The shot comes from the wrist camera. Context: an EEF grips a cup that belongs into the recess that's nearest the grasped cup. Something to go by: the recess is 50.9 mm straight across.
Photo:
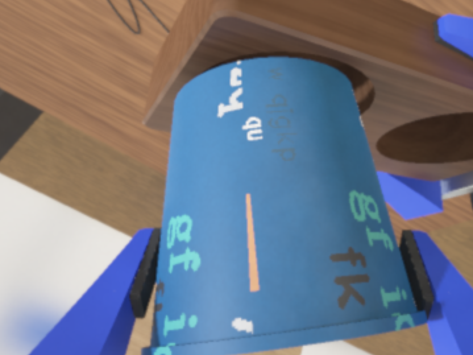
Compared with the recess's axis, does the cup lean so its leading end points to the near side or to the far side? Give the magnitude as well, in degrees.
far side, 1°
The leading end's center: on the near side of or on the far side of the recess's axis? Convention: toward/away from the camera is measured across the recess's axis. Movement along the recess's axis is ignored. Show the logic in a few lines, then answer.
Leading end at (265, 105), recess at (283, 100)
Gap along the axis ≈ 3.6 mm
Pushed straight in, it lands at (265, 94)
Its miss has a component of 5.9 px to the near side
Scale that way ≈ 1.6 px/mm
Offset = 5.9 / 1.6 = 3.7 mm
Answer: near side
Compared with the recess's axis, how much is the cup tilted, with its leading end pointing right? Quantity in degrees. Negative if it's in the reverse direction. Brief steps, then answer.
Leading end at (265, 105)
50 mm back along its center line: (285, 319)
If it were straight, that would be at (257, 320)
The difference has a component of 27.8 px right
At about 4.75 px/mm, that's 27.8 / 4.75 = 5.9 mm
Its rear end leans asin(5.9 / 50) = 7° that way, so its leading end points left
Answer: -7
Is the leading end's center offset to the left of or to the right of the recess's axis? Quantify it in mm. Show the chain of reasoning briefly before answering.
Leading end at (265, 105), recess at (283, 100)
Gap along the axis ≈ 3.6 mm
Pushed straight in, it lands at (265, 94)
Its miss has a component of 17.9 px left
Scale that way ≈ 3.6 px/mm
Offset = 17.9 / 3.6 = 5.0 mm
Answer: left, 5.0 mm
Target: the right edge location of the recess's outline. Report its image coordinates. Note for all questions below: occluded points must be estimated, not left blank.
(372, 102)
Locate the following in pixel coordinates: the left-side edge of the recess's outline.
(192, 98)
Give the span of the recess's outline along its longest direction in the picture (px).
183 px
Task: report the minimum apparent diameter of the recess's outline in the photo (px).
81 px
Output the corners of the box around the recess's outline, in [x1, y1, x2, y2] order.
[192, 52, 375, 133]
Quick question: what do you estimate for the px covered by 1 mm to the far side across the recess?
1.6
